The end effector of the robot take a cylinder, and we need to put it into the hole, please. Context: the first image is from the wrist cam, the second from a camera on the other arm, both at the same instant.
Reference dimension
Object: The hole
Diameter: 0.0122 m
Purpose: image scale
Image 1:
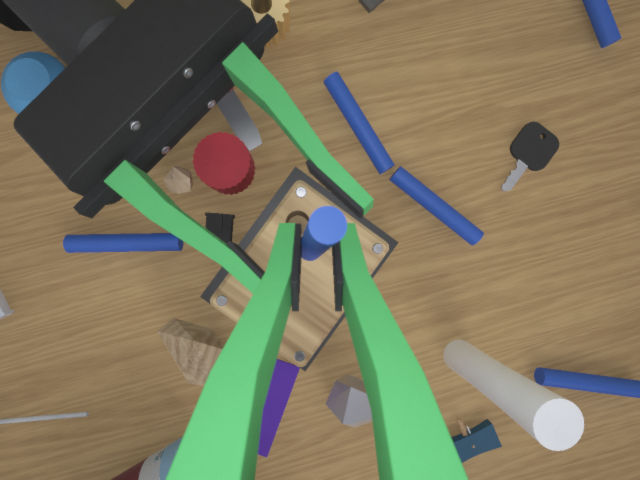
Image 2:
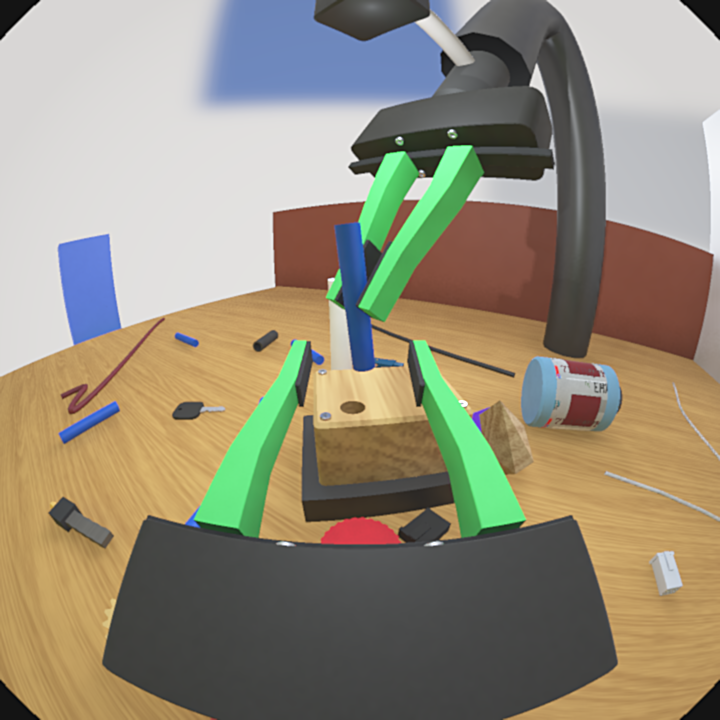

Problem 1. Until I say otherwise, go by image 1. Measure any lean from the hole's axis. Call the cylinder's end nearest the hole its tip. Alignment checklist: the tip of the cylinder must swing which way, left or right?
right

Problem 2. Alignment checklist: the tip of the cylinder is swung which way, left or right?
left

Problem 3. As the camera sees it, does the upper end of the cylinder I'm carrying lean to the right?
Yes

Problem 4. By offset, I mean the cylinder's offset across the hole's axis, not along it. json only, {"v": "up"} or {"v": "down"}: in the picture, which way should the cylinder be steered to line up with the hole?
{"v": "up"}

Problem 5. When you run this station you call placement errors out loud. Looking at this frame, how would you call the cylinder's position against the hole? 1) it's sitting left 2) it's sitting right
2

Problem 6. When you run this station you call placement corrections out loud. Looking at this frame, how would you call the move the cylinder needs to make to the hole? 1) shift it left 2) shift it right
1

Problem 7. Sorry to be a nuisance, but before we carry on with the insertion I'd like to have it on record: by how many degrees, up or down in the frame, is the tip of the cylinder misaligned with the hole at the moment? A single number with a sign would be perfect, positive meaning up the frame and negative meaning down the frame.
-6°

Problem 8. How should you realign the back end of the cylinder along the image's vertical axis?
Tilt it down

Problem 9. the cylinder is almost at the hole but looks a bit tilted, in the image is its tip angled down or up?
its tip is angled down.
